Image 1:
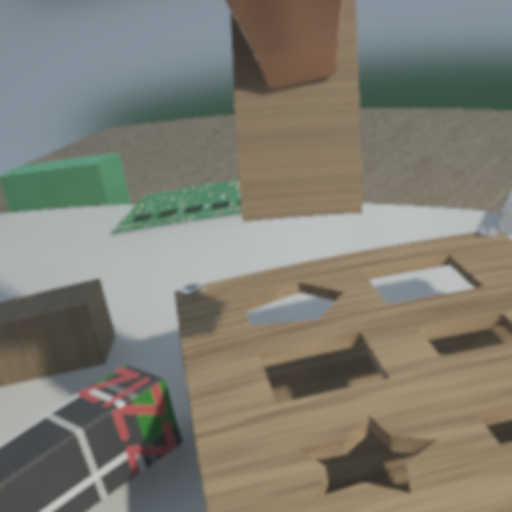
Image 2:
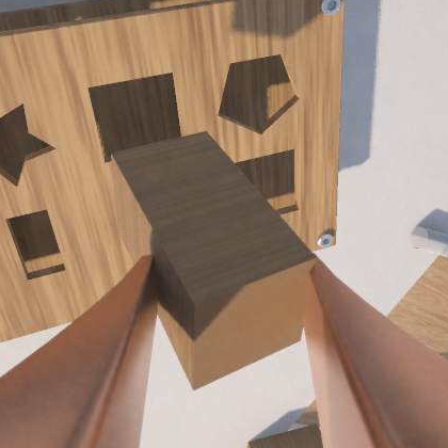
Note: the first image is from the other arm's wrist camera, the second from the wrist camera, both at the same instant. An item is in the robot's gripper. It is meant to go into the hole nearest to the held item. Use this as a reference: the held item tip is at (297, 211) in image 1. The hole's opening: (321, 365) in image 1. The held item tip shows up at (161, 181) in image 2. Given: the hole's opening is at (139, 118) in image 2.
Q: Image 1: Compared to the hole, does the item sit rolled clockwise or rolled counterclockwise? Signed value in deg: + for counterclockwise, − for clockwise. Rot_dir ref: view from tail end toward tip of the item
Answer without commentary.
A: -5
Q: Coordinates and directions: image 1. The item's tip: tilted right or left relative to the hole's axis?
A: Left
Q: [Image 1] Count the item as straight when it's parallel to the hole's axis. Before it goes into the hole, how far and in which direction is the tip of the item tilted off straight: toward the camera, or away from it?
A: 10° toward the camera
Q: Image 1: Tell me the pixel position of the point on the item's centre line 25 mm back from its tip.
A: (292, 89)
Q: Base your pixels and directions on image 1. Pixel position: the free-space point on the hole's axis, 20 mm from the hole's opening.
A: (309, 283)
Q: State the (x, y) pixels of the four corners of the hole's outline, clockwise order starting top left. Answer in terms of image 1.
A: (259, 354), (360, 331), (390, 378), (276, 404)
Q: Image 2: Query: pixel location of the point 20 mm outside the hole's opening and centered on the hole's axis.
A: (150, 149)
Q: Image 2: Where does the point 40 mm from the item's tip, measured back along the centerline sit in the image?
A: (243, 308)
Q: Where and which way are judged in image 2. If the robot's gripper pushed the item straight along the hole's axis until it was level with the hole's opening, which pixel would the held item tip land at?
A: (138, 117)
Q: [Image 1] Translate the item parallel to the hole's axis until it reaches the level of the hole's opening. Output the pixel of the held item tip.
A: (320, 365)
